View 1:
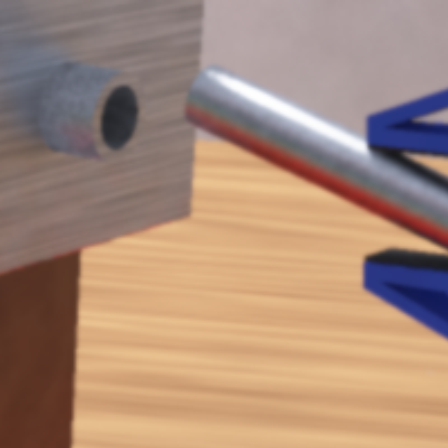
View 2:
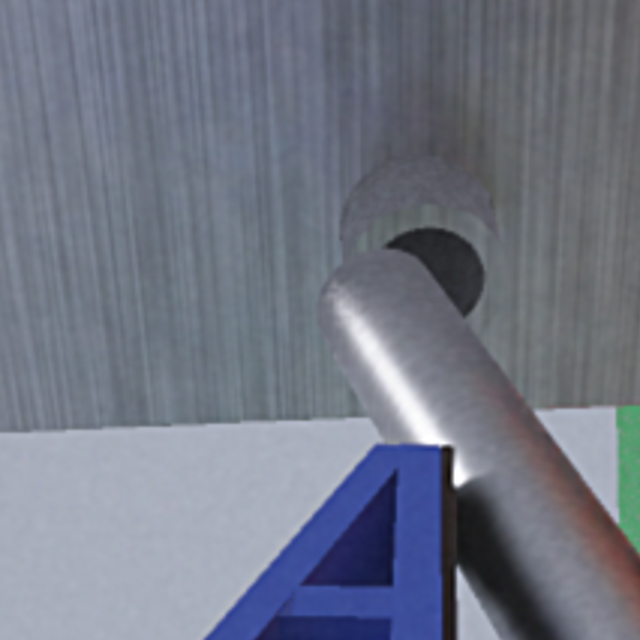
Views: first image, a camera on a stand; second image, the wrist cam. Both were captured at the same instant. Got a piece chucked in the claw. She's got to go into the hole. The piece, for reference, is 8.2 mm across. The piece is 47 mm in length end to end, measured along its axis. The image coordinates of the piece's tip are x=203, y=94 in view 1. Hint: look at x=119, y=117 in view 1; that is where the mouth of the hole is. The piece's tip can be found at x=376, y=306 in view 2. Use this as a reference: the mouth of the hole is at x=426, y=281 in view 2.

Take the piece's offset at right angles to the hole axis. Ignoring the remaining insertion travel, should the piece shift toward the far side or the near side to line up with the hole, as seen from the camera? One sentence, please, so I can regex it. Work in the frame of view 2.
It should shift toward the far side.

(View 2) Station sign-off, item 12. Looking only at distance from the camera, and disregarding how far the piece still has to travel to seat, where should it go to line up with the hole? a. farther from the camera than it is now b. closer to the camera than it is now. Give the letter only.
a
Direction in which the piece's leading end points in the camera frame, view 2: [-0.29, -0.55, 0.79]

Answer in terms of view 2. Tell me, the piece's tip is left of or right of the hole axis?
Left

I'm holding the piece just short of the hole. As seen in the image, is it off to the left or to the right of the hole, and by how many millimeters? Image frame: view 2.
To the left, 3.7 mm
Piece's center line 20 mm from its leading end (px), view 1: x=330, y=156
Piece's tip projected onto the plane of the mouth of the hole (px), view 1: x=137, y=81
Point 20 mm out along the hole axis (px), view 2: x=452, y=427
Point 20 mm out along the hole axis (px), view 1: x=248, y=143
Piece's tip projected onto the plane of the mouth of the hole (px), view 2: x=368, y=237

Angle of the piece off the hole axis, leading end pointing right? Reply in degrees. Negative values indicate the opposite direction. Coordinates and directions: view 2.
-14

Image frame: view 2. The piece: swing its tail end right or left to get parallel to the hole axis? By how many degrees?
14° left
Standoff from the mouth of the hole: 10.5 mm
